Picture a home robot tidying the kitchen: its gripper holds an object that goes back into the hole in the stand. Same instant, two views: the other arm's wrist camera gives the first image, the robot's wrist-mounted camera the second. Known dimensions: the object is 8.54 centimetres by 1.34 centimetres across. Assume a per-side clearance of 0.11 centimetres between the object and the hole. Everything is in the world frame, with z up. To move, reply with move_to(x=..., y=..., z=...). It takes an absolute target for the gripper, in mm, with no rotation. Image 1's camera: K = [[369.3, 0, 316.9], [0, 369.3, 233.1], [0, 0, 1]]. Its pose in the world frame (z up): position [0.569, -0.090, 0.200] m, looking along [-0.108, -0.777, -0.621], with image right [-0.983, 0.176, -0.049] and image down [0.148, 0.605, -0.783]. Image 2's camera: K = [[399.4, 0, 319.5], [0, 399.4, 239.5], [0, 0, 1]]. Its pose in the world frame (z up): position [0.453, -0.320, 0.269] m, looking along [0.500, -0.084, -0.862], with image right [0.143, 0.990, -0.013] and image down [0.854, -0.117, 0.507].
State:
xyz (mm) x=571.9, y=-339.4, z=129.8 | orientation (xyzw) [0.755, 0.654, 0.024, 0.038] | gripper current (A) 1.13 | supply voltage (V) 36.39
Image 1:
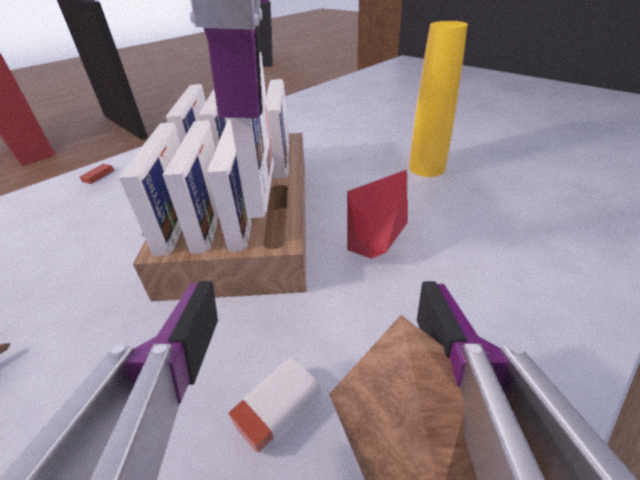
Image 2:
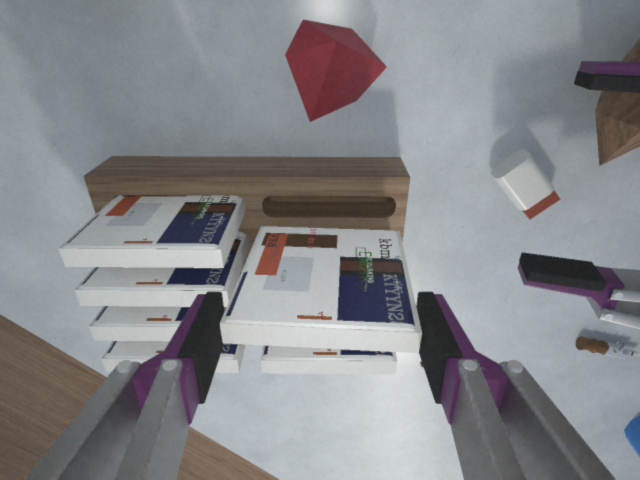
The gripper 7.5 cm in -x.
move_to(x=496.9, y=-339.4, z=129.8)

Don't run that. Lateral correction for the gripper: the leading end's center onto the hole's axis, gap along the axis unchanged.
move_to(x=563.6, y=-338.0, z=129.8)

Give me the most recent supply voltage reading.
36.39 V
